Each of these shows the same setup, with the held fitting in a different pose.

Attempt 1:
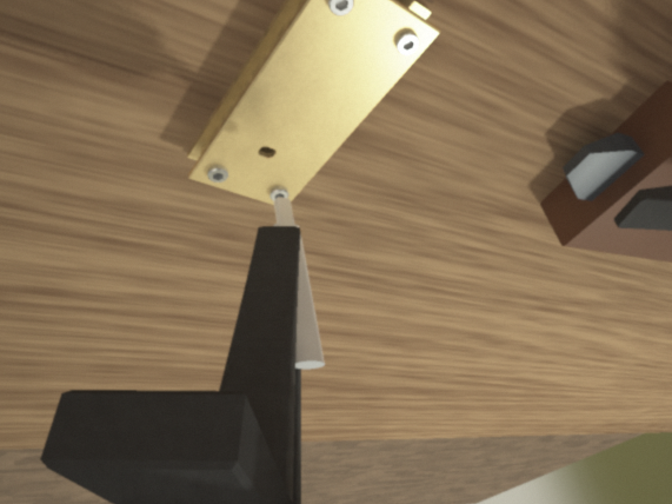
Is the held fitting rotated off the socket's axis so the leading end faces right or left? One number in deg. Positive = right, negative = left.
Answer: +0.1
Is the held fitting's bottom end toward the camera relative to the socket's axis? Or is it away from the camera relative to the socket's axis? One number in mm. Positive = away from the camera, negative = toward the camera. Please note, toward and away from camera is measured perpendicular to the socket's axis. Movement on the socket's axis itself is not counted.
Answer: +1
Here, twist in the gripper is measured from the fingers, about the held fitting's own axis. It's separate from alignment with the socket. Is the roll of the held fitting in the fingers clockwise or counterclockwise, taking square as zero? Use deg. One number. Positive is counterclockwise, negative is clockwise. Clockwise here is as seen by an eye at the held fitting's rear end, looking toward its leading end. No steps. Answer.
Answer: -25.5

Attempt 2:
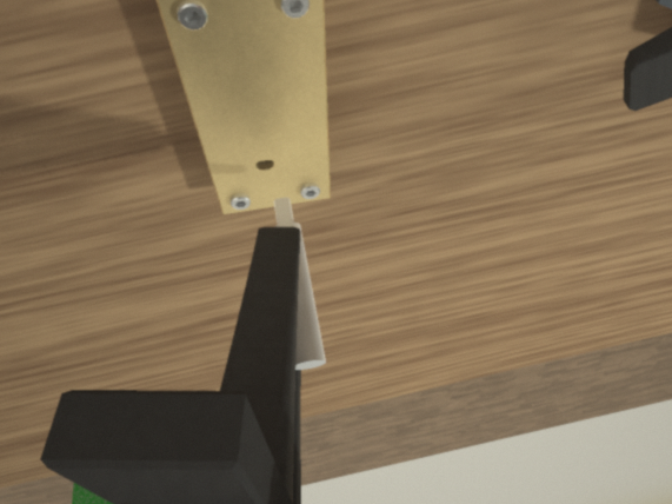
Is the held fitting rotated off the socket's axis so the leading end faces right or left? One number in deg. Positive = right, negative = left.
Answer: +0.1
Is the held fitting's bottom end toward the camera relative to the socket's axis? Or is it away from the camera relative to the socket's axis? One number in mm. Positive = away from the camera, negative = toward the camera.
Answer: +2
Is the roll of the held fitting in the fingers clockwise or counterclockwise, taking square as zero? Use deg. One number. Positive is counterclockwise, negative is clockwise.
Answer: 0.0

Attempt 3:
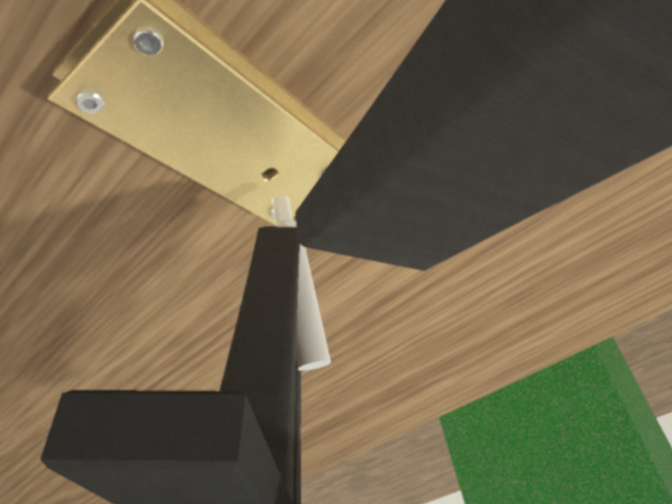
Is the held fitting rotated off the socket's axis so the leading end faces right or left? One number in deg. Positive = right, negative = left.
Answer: -1.8
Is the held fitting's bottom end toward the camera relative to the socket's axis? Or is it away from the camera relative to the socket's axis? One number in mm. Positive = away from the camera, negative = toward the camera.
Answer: 0
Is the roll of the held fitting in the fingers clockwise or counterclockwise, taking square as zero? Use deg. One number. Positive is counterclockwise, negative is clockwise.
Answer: +1.2

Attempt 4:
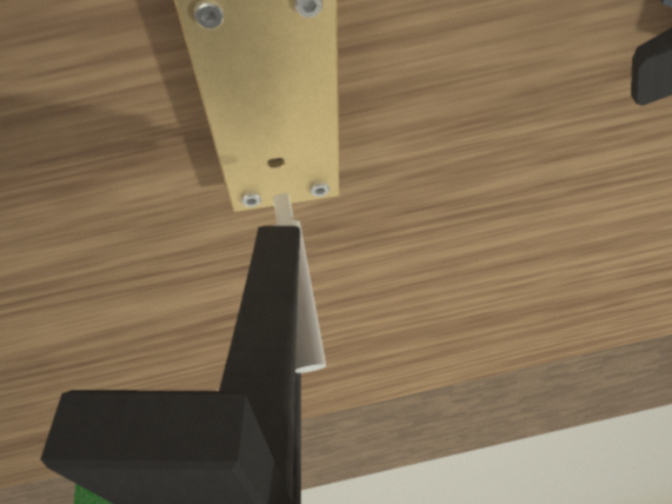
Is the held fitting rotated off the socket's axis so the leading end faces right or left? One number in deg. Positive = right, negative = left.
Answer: 0.0
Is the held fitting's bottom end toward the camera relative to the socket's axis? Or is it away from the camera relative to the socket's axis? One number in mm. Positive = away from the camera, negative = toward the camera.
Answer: -1
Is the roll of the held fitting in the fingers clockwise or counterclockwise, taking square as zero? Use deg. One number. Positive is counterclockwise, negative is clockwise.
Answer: 0.0

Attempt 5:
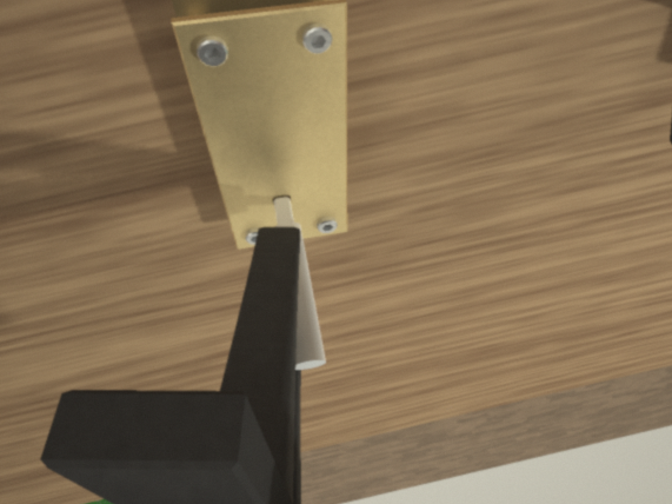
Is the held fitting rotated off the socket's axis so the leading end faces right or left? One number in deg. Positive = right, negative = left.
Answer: 0.0
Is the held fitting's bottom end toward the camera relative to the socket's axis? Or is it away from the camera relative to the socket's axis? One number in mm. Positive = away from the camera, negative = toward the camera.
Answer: 0
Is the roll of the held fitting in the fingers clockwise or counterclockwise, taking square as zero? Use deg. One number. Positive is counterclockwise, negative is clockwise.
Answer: 0.0

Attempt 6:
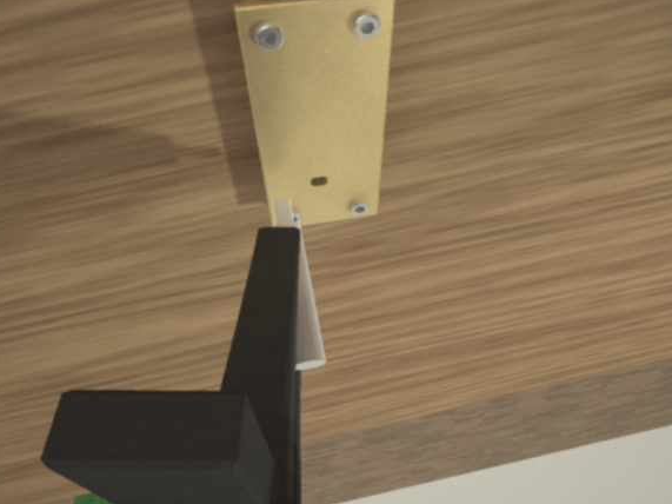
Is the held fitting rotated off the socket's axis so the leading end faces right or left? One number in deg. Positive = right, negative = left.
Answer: 0.0
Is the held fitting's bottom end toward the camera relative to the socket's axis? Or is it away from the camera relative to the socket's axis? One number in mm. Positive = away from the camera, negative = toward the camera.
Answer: -3
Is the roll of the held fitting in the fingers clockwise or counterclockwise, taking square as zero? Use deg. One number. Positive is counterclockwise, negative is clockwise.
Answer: 0.0

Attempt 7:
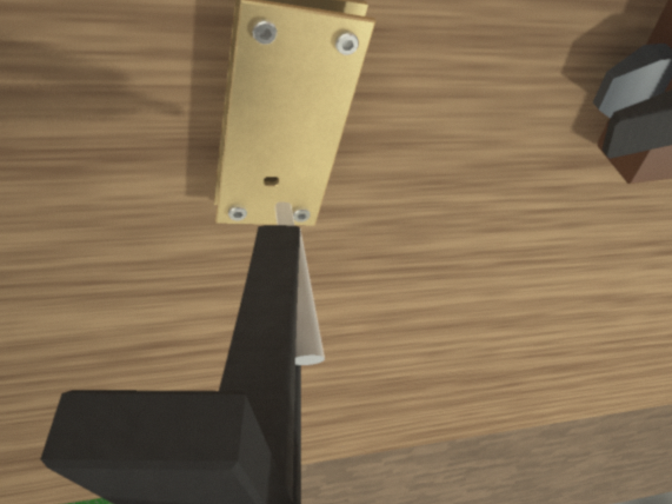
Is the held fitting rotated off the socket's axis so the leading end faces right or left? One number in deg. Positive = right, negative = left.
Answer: +1.2
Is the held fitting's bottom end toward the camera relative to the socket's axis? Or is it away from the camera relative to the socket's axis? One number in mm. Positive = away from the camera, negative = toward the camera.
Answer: -7
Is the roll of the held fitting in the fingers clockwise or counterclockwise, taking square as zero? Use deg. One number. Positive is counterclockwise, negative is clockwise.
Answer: -15.2
